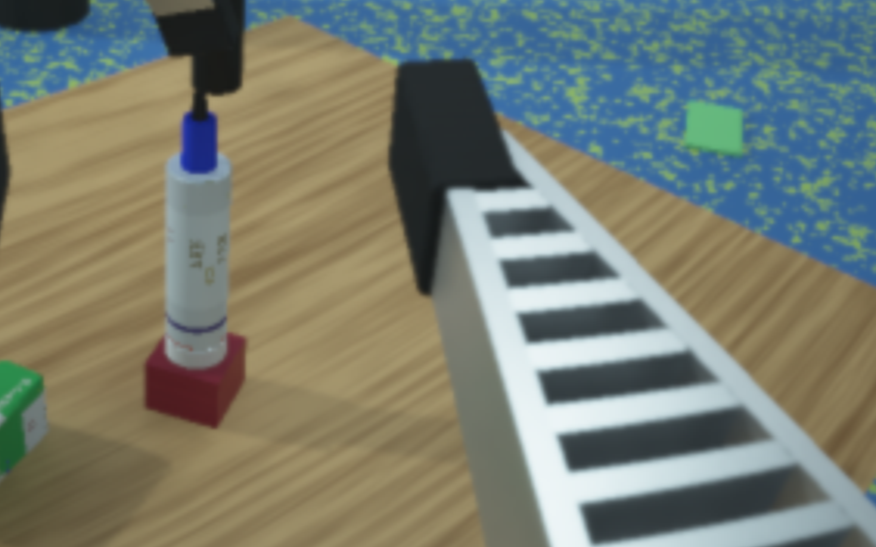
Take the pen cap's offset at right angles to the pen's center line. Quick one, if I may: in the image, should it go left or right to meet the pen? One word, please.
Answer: left
